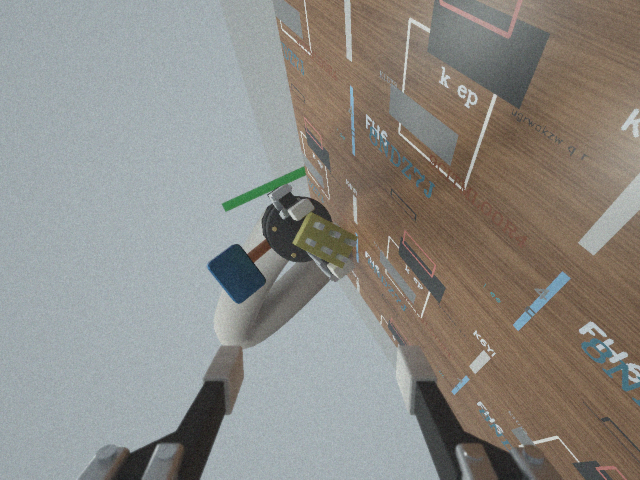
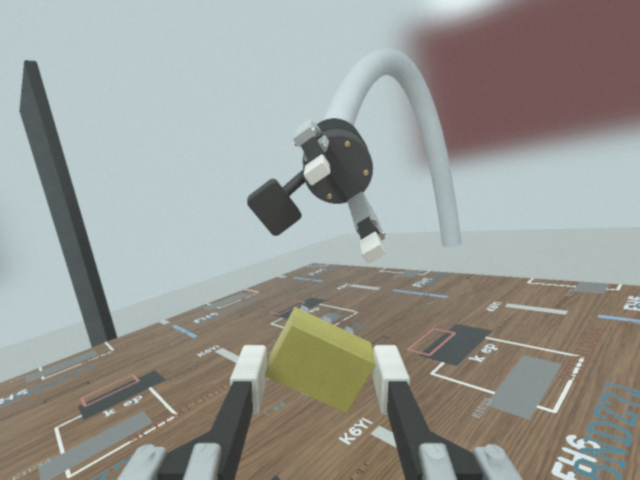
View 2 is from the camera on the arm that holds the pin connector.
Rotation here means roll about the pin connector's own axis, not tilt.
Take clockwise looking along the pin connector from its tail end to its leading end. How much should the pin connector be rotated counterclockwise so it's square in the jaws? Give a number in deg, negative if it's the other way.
27
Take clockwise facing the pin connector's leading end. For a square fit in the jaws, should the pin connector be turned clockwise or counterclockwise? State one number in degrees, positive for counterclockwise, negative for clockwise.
-27
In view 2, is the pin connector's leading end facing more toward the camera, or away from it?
Away
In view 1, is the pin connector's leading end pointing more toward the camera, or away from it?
Toward
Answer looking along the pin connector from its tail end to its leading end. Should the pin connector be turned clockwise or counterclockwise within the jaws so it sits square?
Counterclockwise
